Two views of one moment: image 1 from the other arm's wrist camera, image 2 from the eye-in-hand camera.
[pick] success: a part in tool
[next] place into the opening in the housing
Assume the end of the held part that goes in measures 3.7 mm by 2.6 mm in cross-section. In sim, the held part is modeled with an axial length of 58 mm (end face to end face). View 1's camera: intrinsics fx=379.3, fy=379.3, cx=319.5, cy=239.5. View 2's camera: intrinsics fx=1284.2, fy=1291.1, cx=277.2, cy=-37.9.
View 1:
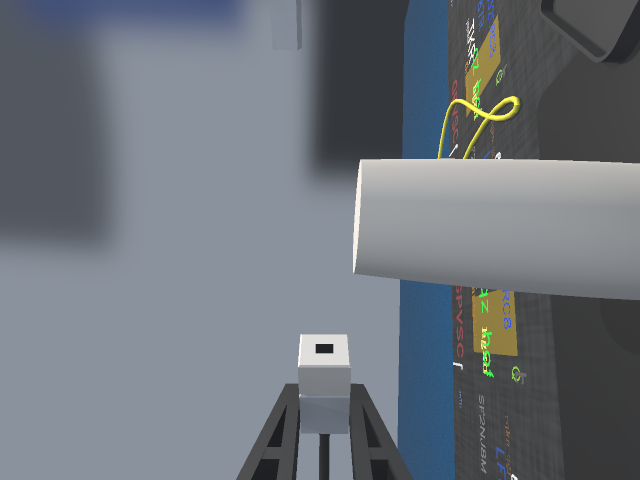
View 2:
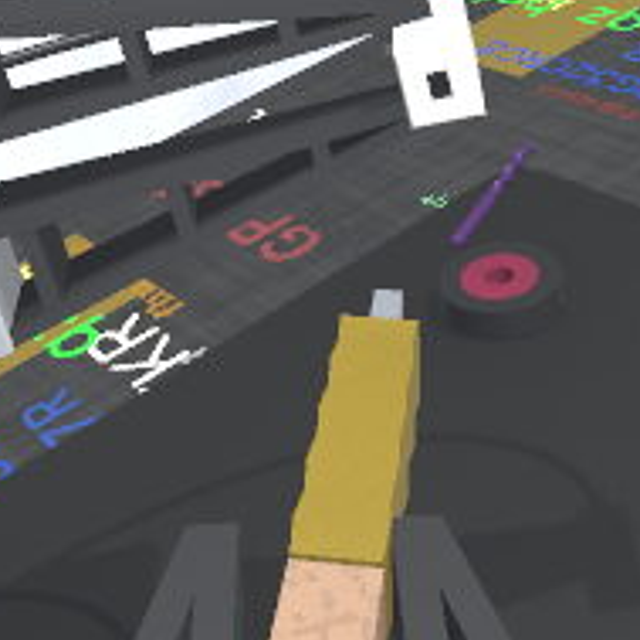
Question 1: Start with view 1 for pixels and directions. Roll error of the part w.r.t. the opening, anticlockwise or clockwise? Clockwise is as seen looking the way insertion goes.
Clockwise
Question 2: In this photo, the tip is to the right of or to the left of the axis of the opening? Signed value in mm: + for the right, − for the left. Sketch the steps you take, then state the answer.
Tip at (287, 49), opening at (324, 348)
Gap along the axis ≈ 63.3 mm
Pushed straight in, it lands at (300, 367)
Its miss has a component of 24.1 px to the left
Scale that way ≈ 4.37 px/mm
Offset = 24.1 / 4.37 = 5.5 mm
Answer: -5.5
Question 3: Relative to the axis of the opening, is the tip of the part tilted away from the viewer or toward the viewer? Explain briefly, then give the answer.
If it were straight, the part would be seen about 89° from end-on
It's seen about 83° from end-on
Its tail end leans 89 - 83 = 6° toward the viewer, so its tip points away from the viewer
Answer: Away
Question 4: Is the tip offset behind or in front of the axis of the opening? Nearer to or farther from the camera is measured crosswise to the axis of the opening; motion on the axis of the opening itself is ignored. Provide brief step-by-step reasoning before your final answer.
View 1: tip at (287, 49), opening at (324, 348)
View 2: tip at (389, 305), opening at (439, 85)
Let g be the gap along the axis, d the offset away from view 1's camera, and s the offset to the right in view 1
s ≈ -5.5 mm
In view 1 it looks 41.8 mm out along the axis: 0.72 g + 0.69 d + 0.03 s = 41.8
In view 2 it looks -6.5 mm across the axis (right is positive): 0.98 d + 0.18 s = -6.5
Solving: g = 63.7 mm, d = -5.6 mm
Answer: In front
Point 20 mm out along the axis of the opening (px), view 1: (324, 277)
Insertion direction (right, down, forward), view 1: [0.01, 0.89, 0.46]
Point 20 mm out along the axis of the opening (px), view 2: (444, 146)
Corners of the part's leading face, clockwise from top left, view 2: (375, 288), (402, 290), (403, 323), (376, 321)
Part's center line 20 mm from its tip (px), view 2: (364, 447)
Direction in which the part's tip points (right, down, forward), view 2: [0.18, -0.33, 0.93]
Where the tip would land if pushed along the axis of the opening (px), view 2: (391, 59)
